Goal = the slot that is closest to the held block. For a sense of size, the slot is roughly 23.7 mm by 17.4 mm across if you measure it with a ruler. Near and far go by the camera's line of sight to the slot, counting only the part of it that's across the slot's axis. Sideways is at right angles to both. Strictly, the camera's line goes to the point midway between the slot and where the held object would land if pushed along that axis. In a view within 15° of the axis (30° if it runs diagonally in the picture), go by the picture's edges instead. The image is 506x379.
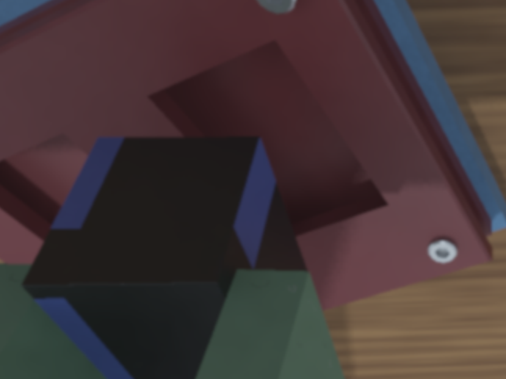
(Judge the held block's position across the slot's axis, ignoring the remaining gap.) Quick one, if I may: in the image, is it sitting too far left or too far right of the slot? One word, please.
left
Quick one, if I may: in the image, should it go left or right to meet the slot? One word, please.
right
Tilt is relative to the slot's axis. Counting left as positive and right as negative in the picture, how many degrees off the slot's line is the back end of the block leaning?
-2°
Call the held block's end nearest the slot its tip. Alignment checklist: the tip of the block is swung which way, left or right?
left
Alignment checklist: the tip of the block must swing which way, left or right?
right
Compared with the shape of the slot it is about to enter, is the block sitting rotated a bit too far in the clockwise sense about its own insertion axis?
Yes
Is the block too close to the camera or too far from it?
Too far
